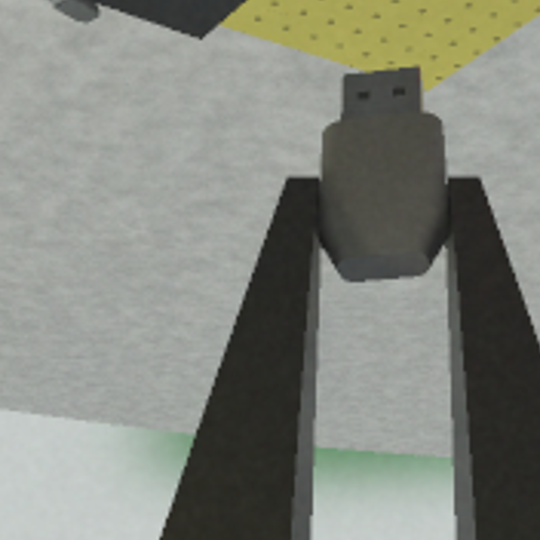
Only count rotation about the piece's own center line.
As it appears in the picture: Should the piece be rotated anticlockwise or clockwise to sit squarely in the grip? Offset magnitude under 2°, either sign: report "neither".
Clockwise
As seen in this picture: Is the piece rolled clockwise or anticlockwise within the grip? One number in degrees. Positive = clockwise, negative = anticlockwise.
-8
